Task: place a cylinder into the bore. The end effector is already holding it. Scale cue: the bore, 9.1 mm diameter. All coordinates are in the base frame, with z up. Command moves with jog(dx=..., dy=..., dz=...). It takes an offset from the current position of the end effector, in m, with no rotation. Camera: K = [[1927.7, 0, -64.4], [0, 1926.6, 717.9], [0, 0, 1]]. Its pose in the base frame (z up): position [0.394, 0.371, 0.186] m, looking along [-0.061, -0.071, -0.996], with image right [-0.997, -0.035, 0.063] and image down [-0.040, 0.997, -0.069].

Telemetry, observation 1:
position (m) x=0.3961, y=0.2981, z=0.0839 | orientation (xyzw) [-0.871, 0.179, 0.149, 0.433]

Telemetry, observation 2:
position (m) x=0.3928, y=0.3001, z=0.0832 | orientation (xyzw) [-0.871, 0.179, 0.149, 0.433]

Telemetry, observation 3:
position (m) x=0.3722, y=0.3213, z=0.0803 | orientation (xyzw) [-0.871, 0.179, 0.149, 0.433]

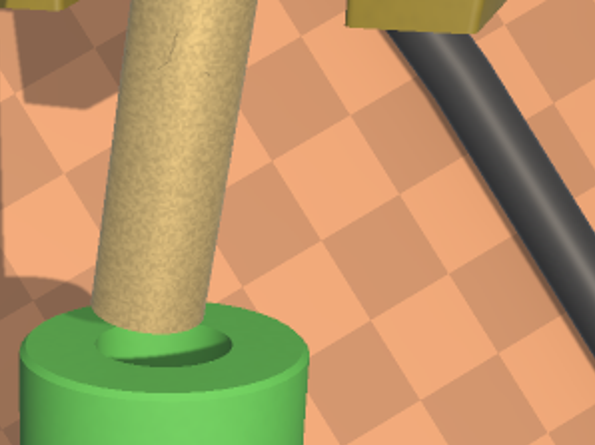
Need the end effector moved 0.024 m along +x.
jog(dx=0.0240, dy=0.0000, dz=0.0000)
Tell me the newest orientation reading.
[-0.871, 0.179, 0.149, 0.433]
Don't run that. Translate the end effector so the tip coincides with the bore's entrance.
jog(dx=-0.0021, dy=0.0007, dz=-0.0054)
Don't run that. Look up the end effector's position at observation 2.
x=0.3928, y=0.3001, z=0.0832
